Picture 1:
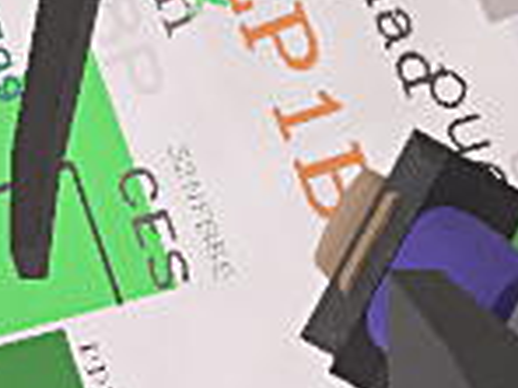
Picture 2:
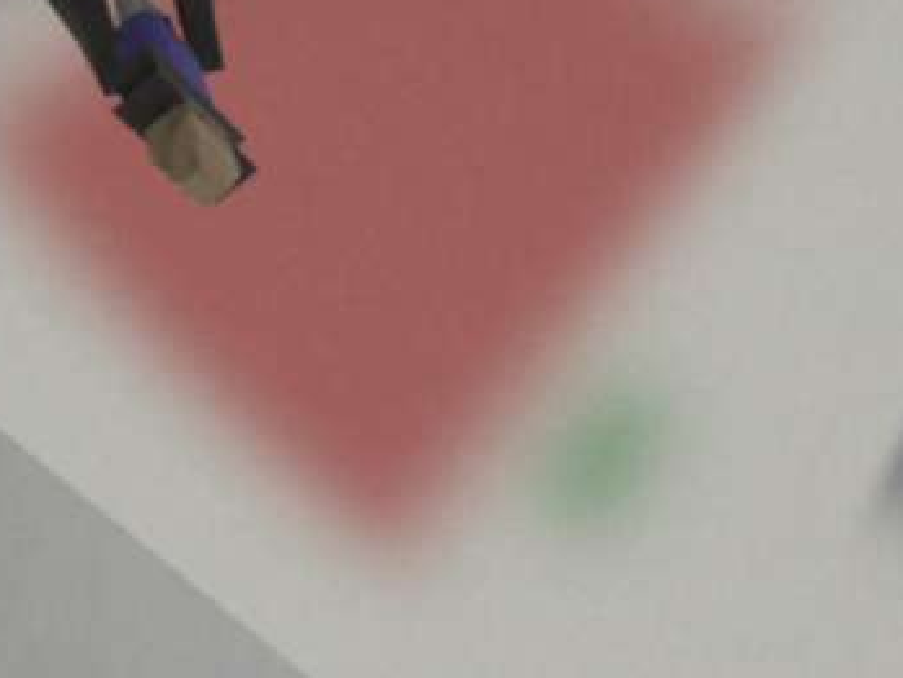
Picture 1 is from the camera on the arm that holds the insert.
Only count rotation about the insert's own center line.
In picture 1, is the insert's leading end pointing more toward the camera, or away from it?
Away
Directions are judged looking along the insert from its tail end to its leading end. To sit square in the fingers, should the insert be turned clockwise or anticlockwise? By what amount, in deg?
Anticlockwise, 29.6°
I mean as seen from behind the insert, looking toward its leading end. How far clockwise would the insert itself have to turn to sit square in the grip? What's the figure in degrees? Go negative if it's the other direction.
-29.6
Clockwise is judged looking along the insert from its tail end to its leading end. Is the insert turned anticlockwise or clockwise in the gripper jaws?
Clockwise
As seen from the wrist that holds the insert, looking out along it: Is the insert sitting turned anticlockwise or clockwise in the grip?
Clockwise
